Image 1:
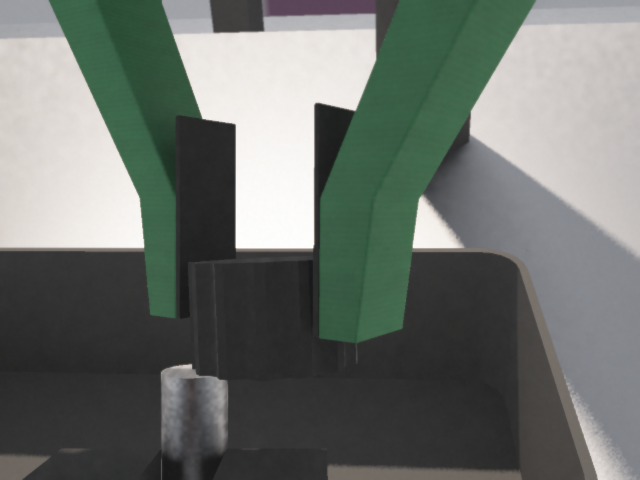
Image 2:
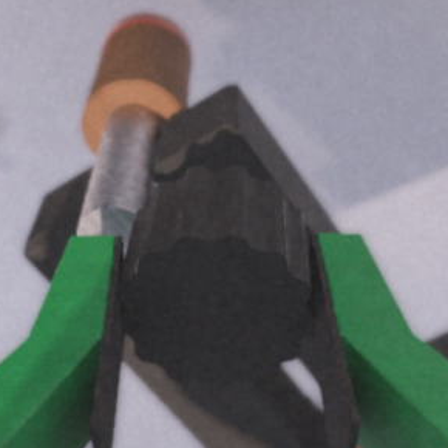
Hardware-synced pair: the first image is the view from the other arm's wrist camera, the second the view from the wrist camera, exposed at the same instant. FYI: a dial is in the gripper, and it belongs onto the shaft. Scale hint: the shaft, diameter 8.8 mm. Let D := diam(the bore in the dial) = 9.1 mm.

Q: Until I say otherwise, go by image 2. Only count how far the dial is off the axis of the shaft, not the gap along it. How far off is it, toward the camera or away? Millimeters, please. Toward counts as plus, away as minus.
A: +2 mm
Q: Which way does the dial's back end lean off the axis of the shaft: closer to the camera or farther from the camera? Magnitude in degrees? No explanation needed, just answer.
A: 0.4 deg farther
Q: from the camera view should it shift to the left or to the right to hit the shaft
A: to the left
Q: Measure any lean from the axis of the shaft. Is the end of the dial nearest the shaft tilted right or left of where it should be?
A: right
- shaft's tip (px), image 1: (194, 370)
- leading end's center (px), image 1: (275, 364)
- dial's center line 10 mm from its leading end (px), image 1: (272, 284)
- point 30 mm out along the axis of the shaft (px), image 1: (193, 145)
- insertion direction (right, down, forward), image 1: [0.00, 1.00, 0.03]
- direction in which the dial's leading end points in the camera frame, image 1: [0.04, 1.00, 0.01]
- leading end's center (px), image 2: (219, 239)
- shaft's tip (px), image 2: (113, 237)
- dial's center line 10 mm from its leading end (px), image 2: (216, 296)
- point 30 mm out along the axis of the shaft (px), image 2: (75, 441)
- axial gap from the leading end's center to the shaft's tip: 2 mm
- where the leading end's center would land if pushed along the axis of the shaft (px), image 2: (219, 229)
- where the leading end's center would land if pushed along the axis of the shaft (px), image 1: (275, 381)
